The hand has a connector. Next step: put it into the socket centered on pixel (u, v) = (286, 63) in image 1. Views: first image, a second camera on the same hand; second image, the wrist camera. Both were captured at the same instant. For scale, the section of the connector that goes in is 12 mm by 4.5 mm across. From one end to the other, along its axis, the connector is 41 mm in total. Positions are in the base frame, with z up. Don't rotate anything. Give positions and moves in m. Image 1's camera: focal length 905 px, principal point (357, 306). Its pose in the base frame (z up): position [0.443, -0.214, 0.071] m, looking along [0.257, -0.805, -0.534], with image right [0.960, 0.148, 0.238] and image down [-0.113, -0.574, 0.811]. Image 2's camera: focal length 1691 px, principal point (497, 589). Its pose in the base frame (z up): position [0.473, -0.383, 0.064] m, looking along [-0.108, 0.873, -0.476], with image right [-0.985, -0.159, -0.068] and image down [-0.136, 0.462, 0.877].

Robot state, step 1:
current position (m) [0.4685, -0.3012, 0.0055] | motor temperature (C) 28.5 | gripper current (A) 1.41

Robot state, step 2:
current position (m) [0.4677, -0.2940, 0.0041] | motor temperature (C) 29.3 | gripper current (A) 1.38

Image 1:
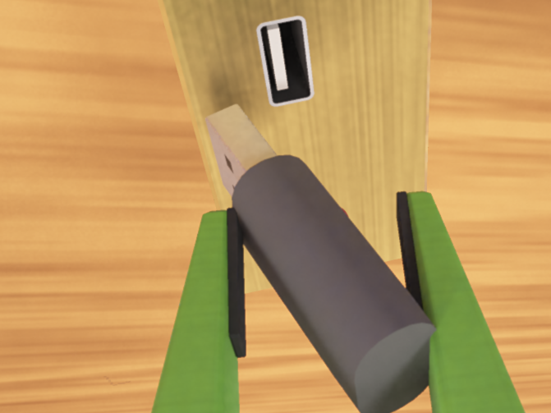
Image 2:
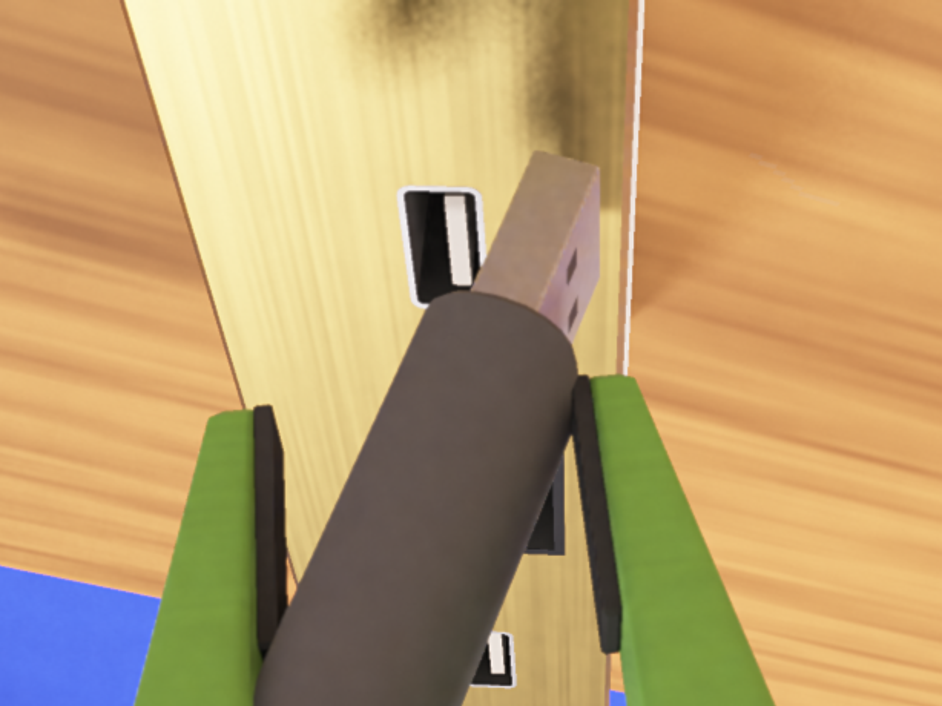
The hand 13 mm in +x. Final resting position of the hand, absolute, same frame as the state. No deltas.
[0.4807, -0.2940, 0.0041]
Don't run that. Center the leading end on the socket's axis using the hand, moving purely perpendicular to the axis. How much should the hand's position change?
[0.0073, 0.0098, 0.0000]
